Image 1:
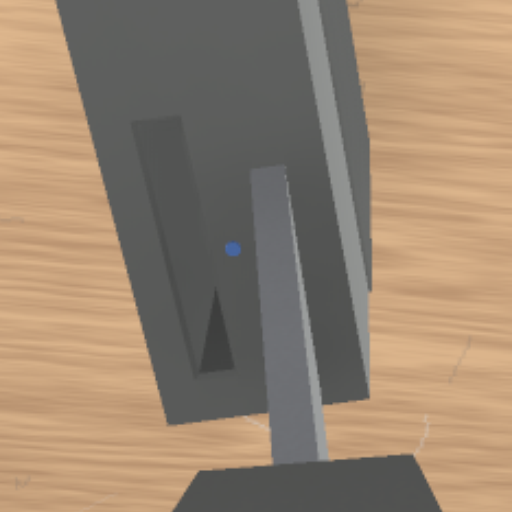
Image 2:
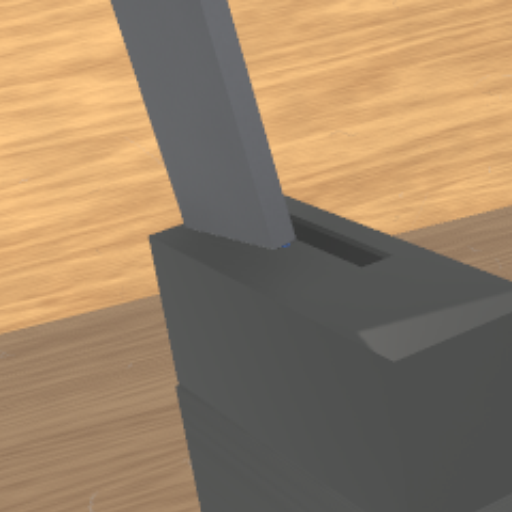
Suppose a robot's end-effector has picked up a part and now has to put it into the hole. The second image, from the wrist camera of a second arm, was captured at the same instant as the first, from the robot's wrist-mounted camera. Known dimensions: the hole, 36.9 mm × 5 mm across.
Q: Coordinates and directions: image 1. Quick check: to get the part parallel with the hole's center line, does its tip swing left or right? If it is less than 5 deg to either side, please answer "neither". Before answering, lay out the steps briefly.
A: Tip at [287, 284]
30 mm back along its center line: [303, 442]
If it were straight, that would be at [274, 415]
The difference has a component of 34.5 px right
At about 9.05 px/mm, that's 34.5 / 9.05 = 3.8 mm
Its back end leans asin(3.8 / 30) = 7° that way, so its tip points left
Final answer: Right
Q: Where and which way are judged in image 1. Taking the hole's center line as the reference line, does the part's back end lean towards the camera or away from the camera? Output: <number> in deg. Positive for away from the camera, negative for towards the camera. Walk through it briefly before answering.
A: Tip at [287, 284]
30 mm back along its center line: [303, 442]
If it were straight, that would be at [274, 415]
The difference has a component of 24.9 px away from the camera
At about 7.55 px/mm, that's 24.9 / 7.55 = 3.3 mm
Its back end leans asin(3.3 / 30) = 6° that way, so its tip points towards the camera
Final answer: 6
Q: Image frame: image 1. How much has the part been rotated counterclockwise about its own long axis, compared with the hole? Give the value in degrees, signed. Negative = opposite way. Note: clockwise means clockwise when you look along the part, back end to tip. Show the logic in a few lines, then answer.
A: Across its tip, its midline runs from [270, 287] to [303, 282]
Matched to the hole, that would run from [271, 287] to [303, 281]
So it's rolled about 2° clockwise
Final answer: -2
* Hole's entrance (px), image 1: [187, 254]
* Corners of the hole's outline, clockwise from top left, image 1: [136, 125], [176, 120], [234, 371], [198, 376]
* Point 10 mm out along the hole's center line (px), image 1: [178, 291]
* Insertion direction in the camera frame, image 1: [-0.02, -0.46, 0.89]
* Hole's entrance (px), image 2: [313, 234]
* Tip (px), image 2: [237, 233]
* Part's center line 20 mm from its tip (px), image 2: [201, 119]
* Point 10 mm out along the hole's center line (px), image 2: [306, 178]
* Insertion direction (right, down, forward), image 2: [0.15, 0.83, 0.54]
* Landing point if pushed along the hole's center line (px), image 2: [239, 249]
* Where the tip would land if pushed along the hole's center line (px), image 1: [288, 274]
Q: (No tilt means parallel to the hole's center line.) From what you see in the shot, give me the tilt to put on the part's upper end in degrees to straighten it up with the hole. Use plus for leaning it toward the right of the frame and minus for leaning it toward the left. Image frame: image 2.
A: 8°
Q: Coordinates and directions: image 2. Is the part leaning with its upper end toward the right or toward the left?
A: Its upper end is leaning toward the left.
